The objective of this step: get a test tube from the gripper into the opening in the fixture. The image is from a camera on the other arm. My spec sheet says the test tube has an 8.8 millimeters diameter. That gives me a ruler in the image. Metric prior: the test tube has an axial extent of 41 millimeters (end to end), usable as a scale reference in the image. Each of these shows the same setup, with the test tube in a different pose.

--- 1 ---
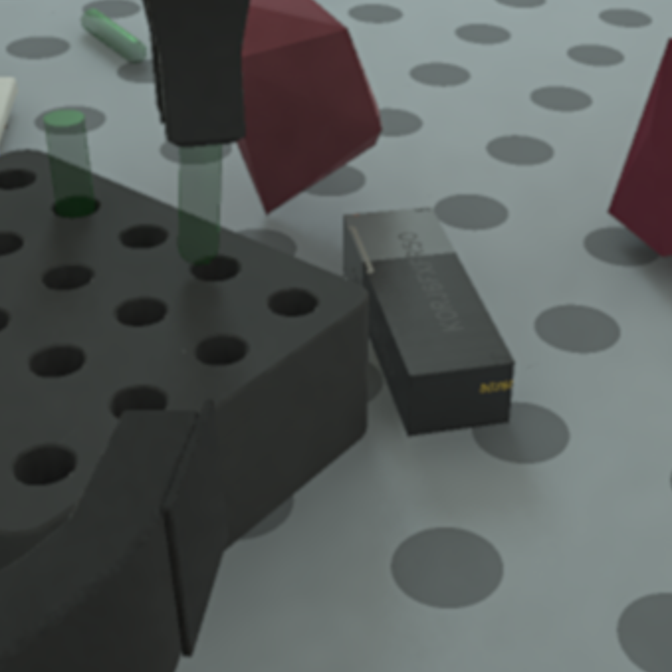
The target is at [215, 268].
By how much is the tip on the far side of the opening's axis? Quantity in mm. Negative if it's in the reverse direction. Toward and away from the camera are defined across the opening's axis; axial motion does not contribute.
0
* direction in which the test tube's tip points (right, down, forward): [-0.14, 0.84, 0.52]
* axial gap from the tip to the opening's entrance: 2 mm

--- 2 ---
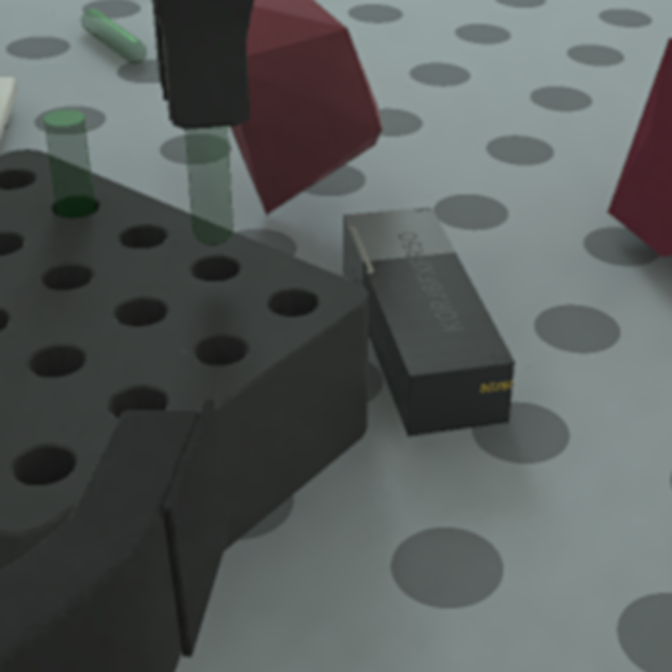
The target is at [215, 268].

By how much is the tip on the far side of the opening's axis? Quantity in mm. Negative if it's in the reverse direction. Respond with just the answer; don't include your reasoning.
0
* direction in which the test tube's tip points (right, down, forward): [-0.06, 0.83, 0.55]
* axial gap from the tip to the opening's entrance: 6 mm

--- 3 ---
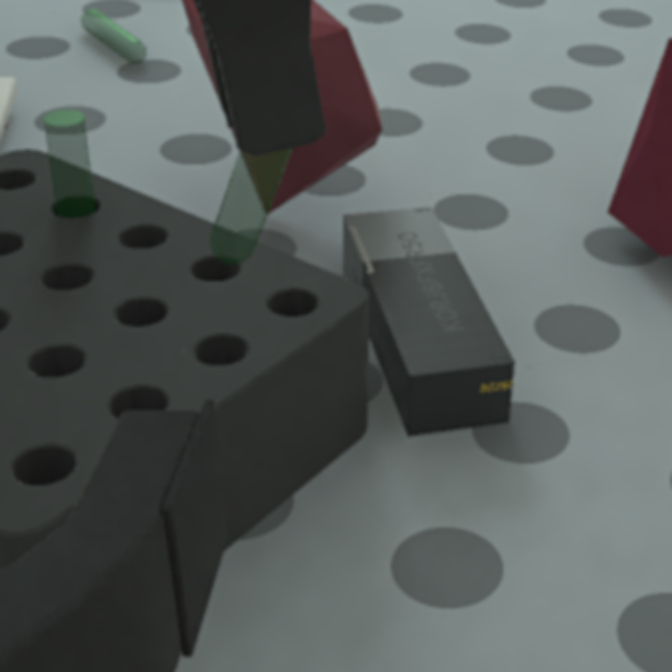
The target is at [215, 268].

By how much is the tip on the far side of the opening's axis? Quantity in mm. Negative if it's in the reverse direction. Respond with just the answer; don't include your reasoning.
-26
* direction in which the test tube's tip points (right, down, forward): [-0.38, 0.71, 0.59]
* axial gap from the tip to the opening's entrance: 18 mm

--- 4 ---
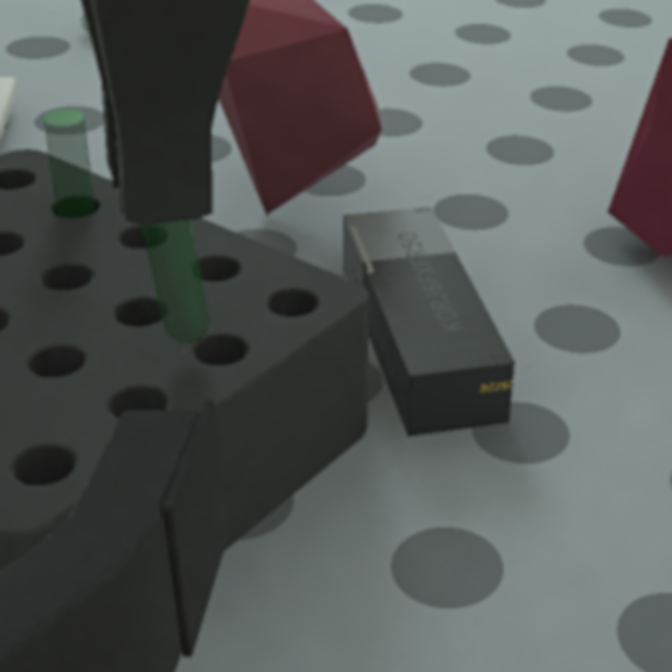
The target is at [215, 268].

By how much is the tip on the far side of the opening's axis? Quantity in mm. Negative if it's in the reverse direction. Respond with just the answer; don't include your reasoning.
-32
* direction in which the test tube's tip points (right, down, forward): [0.04, 0.83, 0.56]
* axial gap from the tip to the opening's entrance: 3 mm

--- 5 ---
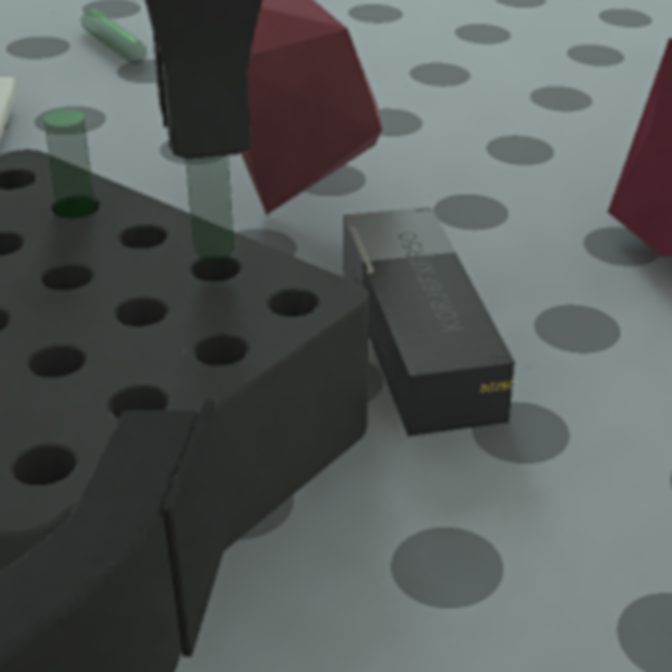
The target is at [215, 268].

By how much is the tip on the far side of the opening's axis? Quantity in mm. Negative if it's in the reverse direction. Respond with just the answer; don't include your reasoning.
0
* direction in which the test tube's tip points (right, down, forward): [-0.07, 0.76, 0.65]
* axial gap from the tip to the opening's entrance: 3 mm

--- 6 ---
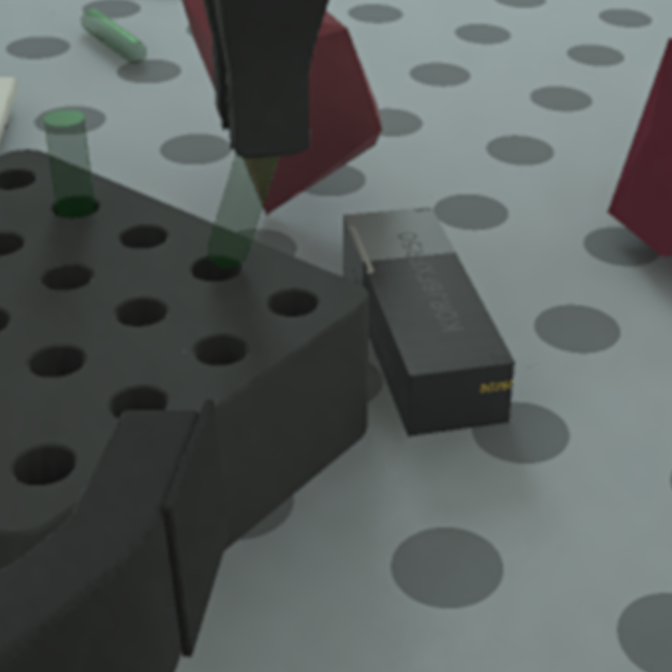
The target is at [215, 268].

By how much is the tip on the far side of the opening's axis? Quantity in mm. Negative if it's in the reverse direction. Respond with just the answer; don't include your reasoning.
0
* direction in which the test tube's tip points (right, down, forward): [-0.35, 0.84, 0.42]
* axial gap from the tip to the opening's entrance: 0 mm

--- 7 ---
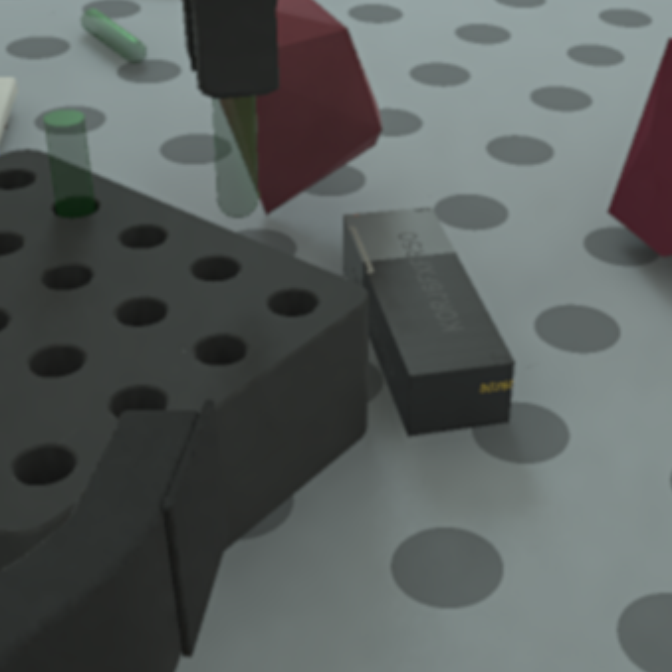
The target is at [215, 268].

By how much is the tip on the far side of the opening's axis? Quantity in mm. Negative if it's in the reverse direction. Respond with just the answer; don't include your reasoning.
0
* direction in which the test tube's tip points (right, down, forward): [-0.08, 0.83, 0.55]
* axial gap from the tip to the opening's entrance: 13 mm

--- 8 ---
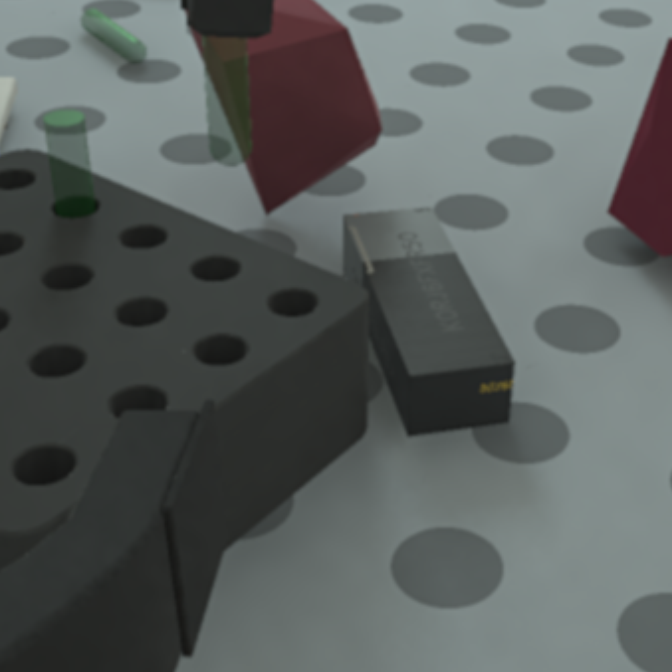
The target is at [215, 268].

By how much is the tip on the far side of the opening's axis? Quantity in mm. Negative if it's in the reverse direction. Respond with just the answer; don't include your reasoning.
2
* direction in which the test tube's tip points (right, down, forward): [-0.06, 0.83, 0.55]
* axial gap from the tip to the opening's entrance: 24 mm
